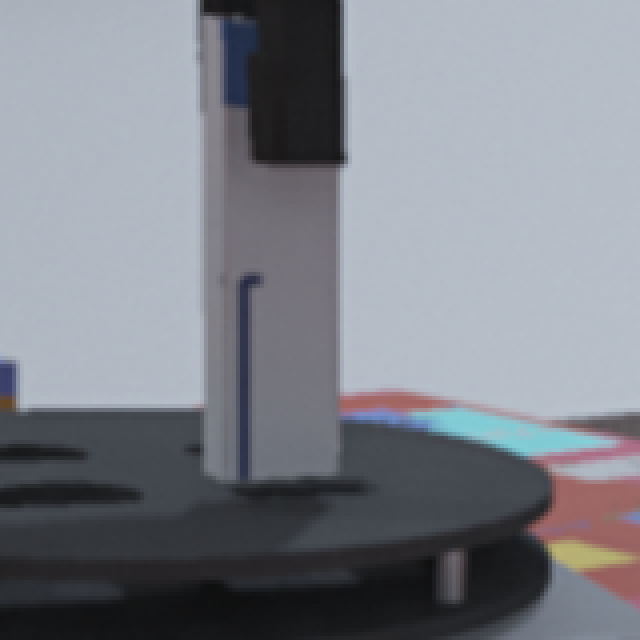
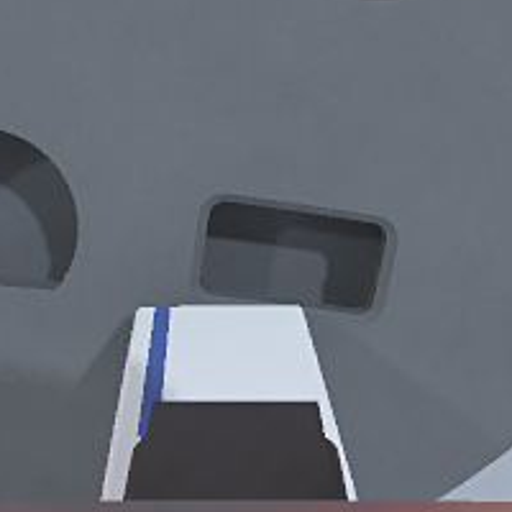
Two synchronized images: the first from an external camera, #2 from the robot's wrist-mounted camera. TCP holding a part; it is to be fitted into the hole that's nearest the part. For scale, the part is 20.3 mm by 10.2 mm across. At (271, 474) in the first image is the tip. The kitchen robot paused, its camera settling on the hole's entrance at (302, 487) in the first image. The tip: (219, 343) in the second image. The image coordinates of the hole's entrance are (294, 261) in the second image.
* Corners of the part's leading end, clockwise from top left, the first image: (201, 472), (316, 465), (340, 475), (224, 483)
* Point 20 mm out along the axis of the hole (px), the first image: (303, 376)
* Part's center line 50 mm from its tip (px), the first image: (272, 184)
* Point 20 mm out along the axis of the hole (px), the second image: (311, 315)
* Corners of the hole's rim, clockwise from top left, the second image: (210, 201), (391, 228), (371, 319), (197, 296)
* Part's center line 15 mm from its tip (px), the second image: (222, 394)
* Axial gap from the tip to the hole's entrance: 4.6 mm
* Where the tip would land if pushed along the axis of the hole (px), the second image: (219, 330)
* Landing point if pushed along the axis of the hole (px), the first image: (271, 500)
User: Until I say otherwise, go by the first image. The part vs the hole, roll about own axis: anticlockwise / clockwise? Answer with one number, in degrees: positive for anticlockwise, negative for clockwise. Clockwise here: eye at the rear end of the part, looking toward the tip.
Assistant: 8
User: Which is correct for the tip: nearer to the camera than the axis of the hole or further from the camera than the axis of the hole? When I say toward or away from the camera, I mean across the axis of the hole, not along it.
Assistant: Nearer
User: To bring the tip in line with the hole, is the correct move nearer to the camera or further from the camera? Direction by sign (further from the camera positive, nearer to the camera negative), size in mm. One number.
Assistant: 12.1
